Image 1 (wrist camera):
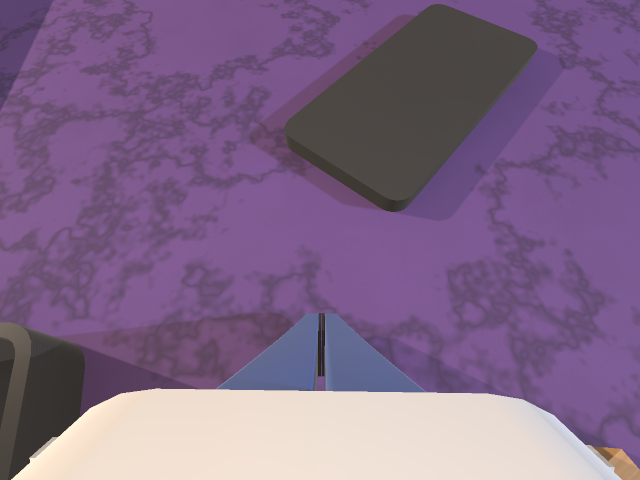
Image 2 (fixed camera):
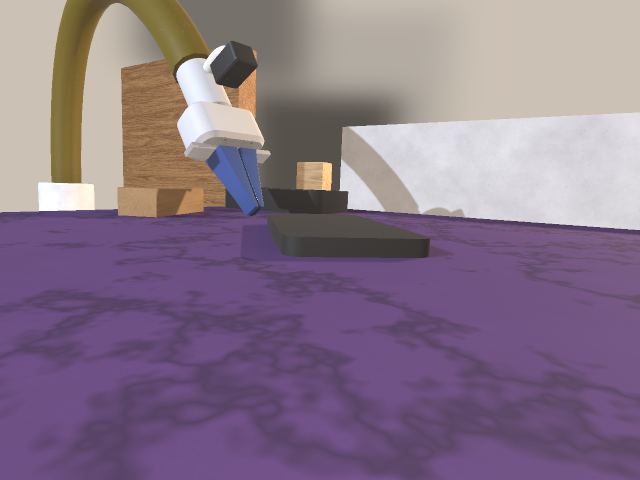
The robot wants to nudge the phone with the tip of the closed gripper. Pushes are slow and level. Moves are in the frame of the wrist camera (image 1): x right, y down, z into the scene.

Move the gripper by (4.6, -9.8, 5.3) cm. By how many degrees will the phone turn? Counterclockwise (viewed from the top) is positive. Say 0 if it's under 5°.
0

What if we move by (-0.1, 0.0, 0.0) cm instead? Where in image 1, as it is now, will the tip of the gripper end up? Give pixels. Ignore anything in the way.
(318, 333)

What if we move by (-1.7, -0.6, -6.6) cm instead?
(233, 397)
